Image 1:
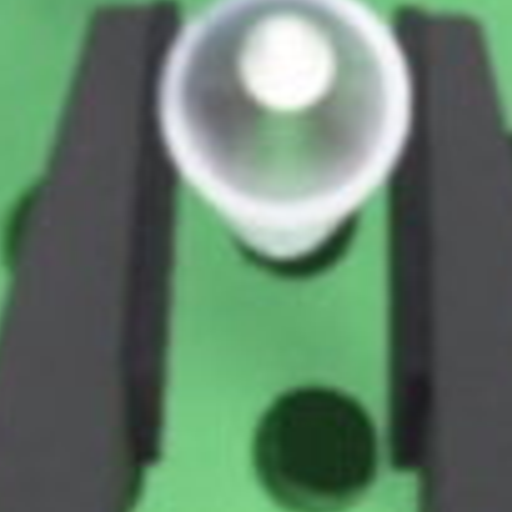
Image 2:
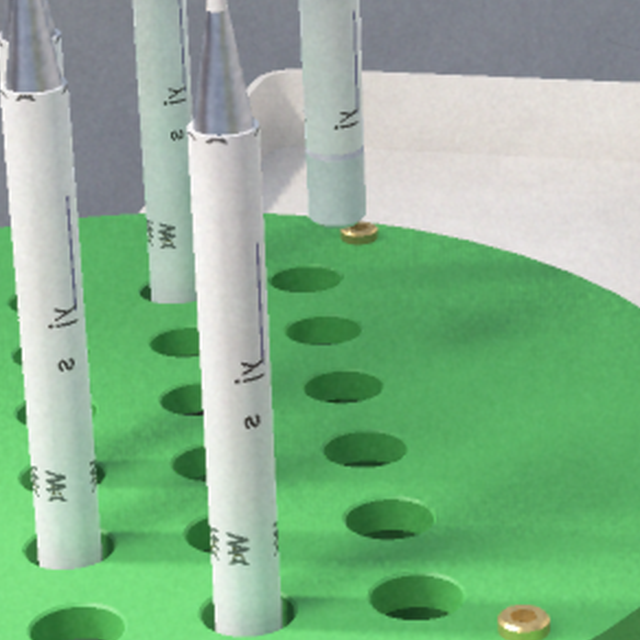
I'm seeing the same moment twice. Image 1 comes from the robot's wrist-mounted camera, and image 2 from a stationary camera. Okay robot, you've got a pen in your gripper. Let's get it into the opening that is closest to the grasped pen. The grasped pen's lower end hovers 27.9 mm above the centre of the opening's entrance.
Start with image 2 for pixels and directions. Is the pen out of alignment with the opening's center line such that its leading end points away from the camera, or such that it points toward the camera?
Away

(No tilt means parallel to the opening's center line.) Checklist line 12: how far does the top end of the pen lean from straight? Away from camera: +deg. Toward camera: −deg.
-5°

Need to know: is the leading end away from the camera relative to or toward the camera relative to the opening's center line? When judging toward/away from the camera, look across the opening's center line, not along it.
Toward
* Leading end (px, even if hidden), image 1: (282,203)
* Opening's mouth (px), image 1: (292,214)
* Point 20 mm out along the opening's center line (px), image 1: (274,206)
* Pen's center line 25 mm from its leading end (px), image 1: (282,190)
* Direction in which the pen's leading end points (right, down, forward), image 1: [-0.02, 0.08, 1.00]
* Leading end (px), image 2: (337,219)
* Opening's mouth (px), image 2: (343,385)
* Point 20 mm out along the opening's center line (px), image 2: (339,264)
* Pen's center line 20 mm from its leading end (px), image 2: (332,96)
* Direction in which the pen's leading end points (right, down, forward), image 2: [0.05, 0.91, 0.42]
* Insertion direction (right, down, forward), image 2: [0.05, 0.94, 0.35]
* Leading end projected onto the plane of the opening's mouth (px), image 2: (343,388)
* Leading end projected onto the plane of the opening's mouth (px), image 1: (306,214)

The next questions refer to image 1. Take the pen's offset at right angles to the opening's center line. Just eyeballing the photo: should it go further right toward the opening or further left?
It should go further left.

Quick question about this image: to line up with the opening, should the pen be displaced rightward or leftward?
It should be displaced leftward.

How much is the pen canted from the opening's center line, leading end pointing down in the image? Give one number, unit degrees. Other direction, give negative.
0
